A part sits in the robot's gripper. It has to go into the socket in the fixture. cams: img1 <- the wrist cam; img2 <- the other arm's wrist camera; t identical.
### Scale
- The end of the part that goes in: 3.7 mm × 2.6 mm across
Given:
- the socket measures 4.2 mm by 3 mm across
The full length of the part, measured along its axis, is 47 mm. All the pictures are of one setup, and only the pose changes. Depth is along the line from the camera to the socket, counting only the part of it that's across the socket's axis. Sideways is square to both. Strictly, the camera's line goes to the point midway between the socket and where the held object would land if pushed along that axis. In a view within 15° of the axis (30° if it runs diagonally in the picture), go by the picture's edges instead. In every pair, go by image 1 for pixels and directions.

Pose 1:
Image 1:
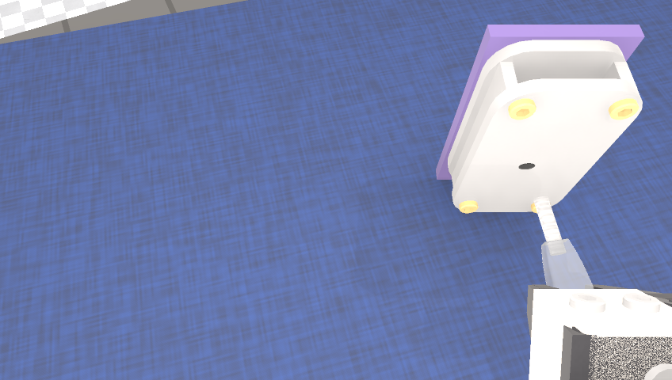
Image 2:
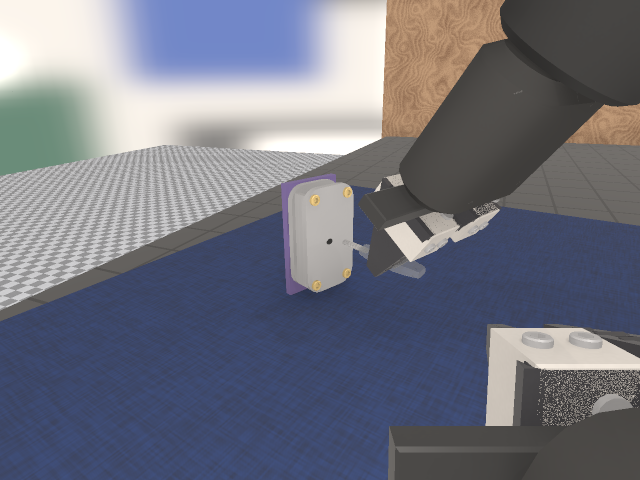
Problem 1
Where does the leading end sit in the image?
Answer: [540, 198]
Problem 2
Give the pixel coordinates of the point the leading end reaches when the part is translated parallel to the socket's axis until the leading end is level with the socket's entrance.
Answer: [531, 159]

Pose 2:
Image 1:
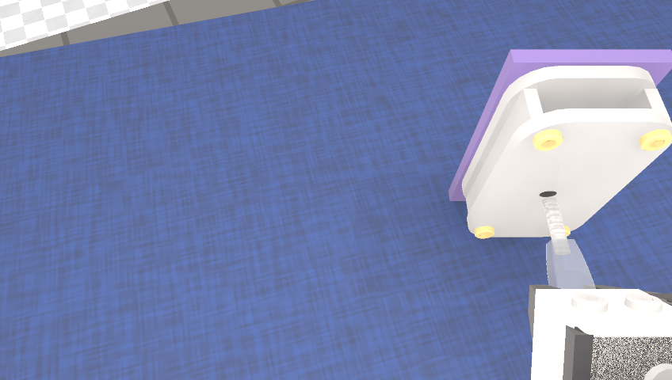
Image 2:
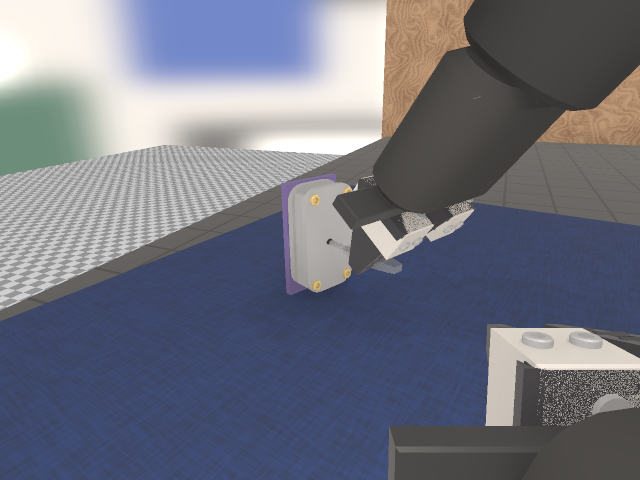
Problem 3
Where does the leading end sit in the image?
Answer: [549, 199]
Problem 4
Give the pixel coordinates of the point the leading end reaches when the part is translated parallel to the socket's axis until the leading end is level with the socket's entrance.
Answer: [547, 194]

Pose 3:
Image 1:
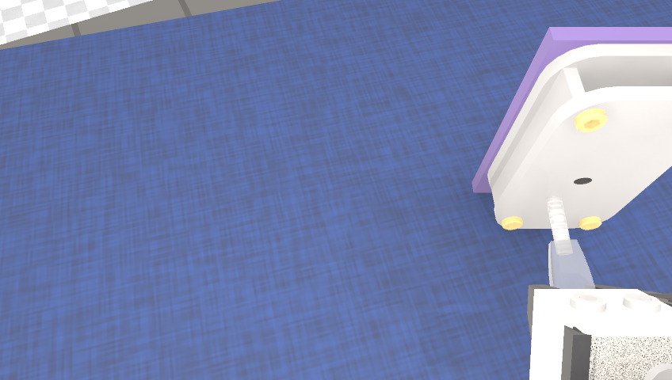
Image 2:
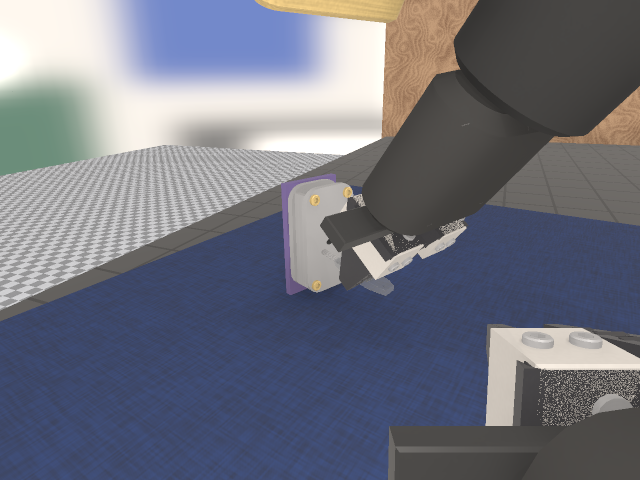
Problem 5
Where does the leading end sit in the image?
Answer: [553, 197]
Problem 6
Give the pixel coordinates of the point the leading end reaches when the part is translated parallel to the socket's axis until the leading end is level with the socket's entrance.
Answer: [550, 187]

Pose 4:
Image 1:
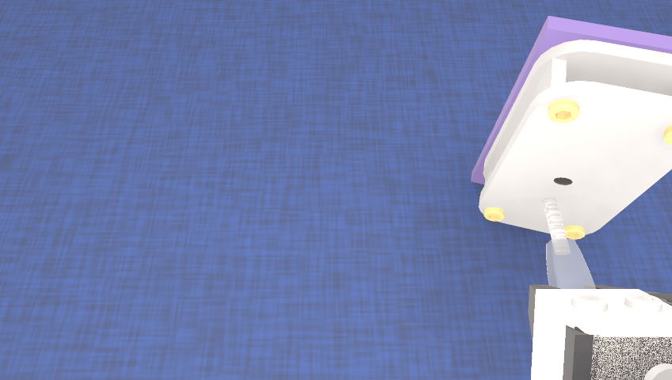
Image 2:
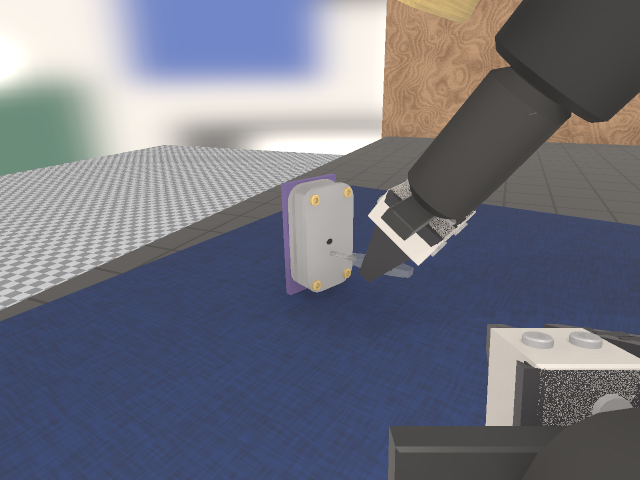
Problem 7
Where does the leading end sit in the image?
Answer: [549, 199]
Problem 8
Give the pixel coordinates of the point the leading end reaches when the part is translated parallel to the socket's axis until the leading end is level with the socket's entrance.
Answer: [549, 191]

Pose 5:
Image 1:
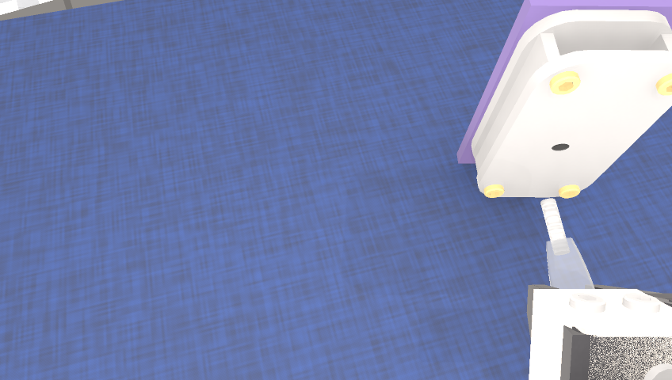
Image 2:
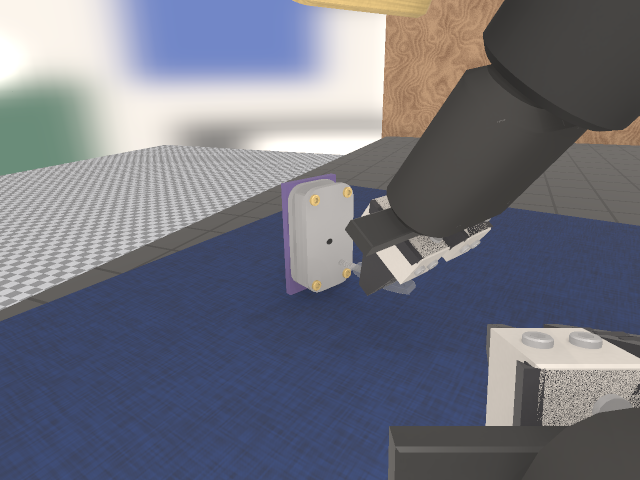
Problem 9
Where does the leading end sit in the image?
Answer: [547, 200]
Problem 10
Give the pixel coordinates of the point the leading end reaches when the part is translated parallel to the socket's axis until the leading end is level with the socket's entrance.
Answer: [538, 161]
